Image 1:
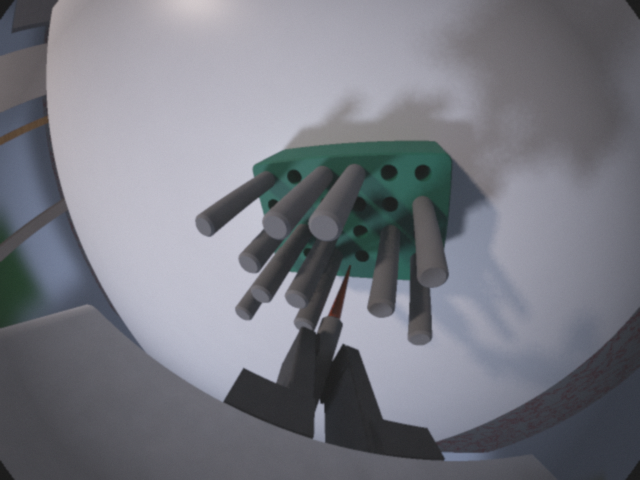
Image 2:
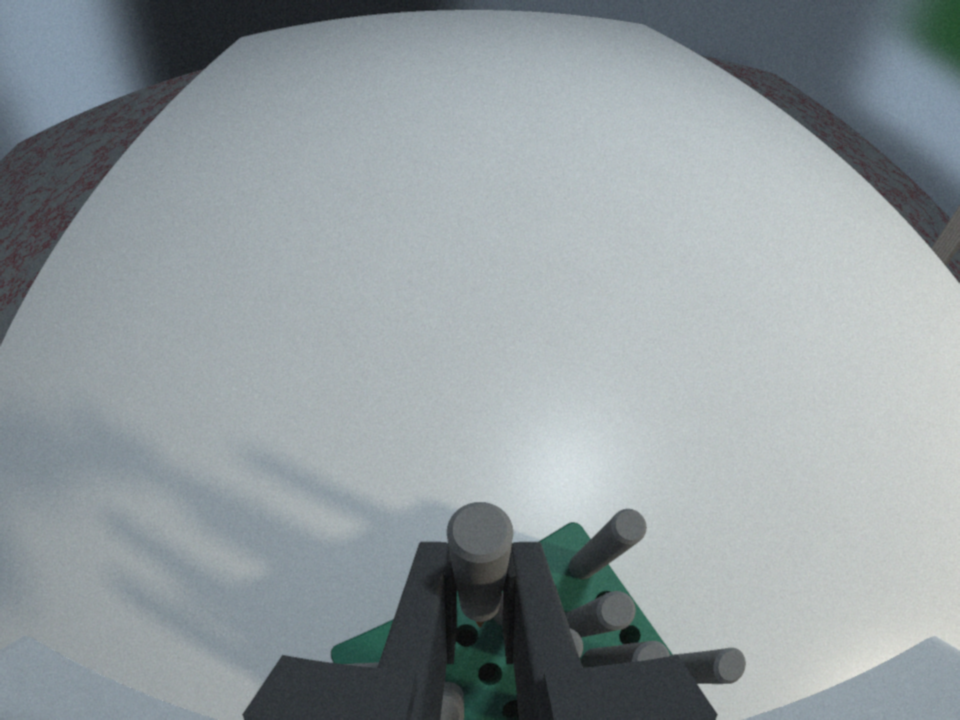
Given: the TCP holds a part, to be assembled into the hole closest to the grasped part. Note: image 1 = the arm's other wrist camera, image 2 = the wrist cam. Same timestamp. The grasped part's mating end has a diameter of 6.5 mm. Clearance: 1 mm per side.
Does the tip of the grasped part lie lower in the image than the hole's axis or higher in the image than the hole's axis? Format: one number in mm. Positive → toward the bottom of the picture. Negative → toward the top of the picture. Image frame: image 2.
-3.1

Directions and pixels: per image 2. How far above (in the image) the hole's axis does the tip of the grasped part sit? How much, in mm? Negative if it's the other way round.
+3.1
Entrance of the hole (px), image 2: (466, 635)
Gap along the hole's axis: 8.8 mm
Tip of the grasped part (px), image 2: (480, 625)
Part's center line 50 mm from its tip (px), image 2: (480, 592)

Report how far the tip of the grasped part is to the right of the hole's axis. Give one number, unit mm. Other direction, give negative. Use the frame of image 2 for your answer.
+4.4

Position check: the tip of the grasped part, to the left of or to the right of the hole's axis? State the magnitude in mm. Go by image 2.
Right, 4.4 mm
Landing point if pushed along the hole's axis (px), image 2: (479, 627)
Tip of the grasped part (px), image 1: (350, 265)
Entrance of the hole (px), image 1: (362, 256)

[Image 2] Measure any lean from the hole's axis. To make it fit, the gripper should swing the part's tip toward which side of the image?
Left

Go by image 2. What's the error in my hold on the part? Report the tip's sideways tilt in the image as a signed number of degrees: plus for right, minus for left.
2°
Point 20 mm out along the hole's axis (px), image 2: (466, 632)
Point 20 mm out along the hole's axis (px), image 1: (356, 278)
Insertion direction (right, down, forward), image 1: [0.29, -0.52, 0.80]

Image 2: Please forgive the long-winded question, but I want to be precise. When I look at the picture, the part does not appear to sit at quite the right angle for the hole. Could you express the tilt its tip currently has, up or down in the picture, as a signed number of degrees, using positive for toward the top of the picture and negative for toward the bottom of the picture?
-6°

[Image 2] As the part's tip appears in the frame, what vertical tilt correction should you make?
Tip tilted up
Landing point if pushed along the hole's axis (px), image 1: (353, 256)
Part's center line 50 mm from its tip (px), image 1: (324, 345)

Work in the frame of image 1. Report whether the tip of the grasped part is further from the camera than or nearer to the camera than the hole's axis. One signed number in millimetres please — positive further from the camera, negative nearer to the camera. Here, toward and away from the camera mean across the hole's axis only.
+2.0

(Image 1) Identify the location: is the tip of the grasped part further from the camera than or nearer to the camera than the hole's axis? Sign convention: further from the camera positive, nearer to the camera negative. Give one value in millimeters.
+2.0
